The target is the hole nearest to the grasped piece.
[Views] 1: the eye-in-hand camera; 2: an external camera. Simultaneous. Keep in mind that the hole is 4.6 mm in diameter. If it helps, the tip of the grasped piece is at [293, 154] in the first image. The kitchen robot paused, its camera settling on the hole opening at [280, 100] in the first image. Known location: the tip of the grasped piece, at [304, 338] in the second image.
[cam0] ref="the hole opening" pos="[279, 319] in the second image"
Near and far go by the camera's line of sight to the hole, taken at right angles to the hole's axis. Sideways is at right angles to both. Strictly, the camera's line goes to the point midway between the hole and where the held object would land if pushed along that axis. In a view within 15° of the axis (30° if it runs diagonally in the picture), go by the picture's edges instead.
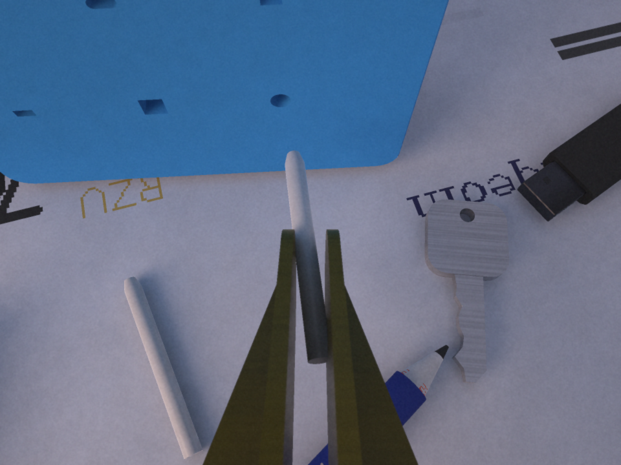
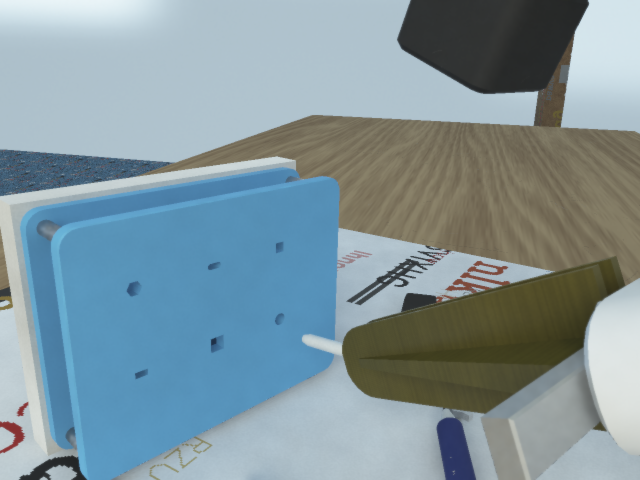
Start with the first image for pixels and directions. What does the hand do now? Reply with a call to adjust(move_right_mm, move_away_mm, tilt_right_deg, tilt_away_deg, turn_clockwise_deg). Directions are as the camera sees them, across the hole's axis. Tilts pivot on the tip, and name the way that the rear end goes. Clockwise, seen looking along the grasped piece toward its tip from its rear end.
adjust(-2.3, -4.4, -3, 7, 0)
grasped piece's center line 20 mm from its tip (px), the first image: [303, 234]
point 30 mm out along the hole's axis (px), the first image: [285, 227]
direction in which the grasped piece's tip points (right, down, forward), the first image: [-0.12, -0.87, 0.48]
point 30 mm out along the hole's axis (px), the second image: [339, 348]
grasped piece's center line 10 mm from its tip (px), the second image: [325, 344]
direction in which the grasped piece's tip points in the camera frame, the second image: [-0.75, -0.10, 0.66]
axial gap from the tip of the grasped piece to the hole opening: 11.1 mm
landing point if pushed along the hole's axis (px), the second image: [284, 328]
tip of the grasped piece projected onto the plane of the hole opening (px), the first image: [291, 112]
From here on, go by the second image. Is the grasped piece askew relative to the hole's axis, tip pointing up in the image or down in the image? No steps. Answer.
down
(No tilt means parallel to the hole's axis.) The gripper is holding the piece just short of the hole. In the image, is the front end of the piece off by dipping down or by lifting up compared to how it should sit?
down
